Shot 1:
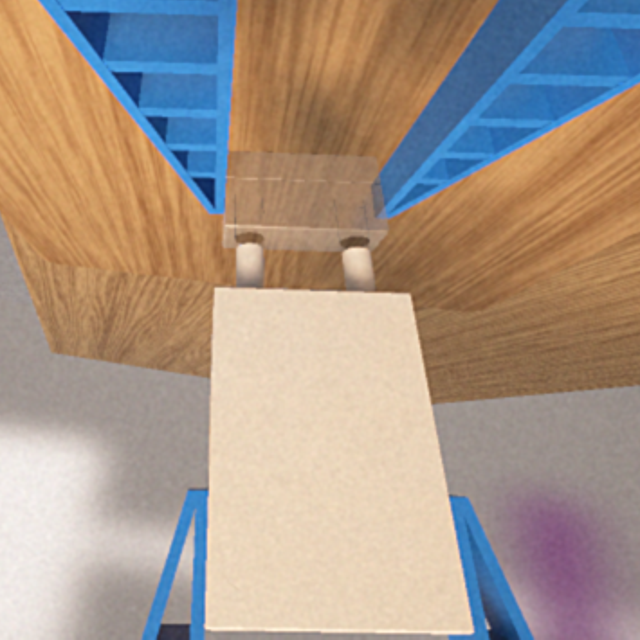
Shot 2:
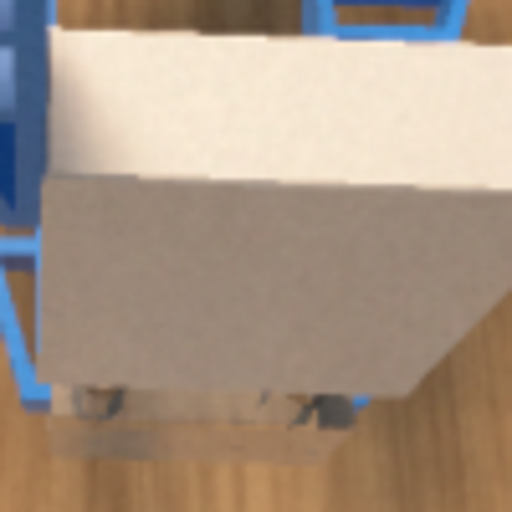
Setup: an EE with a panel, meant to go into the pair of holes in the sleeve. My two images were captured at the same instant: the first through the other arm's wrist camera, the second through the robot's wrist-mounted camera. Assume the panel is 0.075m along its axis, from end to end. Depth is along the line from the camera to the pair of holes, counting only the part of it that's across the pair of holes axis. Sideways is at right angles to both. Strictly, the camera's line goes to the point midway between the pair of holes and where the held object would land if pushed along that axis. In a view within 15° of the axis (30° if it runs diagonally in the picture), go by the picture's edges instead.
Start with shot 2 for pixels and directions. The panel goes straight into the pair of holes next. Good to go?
Yes. It's lined up and straight, so guide it straight in.

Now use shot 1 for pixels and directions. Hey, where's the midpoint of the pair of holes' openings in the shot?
(302, 240)

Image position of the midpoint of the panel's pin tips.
(302, 249)

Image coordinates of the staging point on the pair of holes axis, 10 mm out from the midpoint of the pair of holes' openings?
(304, 275)

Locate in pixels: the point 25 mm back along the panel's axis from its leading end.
(309, 344)

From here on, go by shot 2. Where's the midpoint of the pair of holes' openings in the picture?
(202, 373)

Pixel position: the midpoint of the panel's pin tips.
(205, 368)

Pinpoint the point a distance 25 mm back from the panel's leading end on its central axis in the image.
(231, 307)

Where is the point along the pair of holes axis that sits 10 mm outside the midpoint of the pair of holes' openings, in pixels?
(212, 351)

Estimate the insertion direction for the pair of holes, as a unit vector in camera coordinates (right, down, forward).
[-0.02, 0.41, 0.91]

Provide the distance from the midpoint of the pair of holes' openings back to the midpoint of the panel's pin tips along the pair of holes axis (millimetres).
3

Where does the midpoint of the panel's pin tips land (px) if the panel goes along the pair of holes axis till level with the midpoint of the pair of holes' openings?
(202, 373)

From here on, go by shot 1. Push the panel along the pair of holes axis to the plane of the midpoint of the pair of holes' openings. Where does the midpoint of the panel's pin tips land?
(302, 240)
